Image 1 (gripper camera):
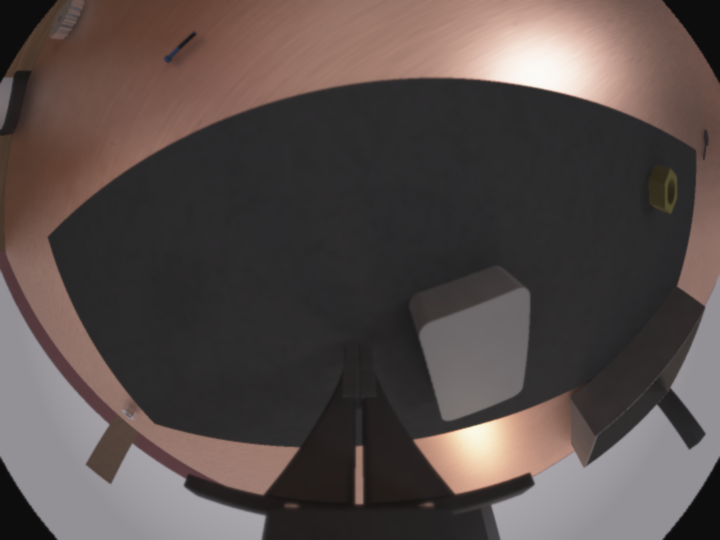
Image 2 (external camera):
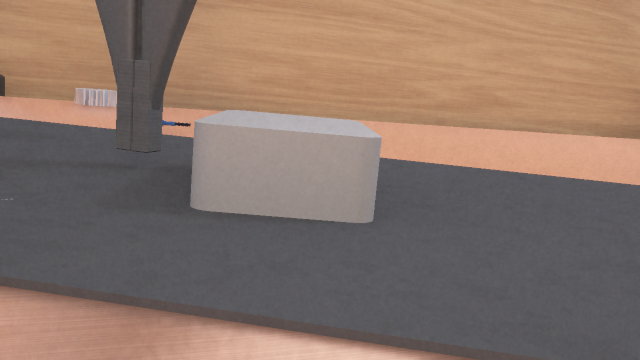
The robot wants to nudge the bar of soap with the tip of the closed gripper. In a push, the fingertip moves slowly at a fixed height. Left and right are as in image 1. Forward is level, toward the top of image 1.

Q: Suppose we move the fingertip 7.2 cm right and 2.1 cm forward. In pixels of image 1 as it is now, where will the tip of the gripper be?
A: [493, 312]

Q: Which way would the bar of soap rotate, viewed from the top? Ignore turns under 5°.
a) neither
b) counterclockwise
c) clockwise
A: c
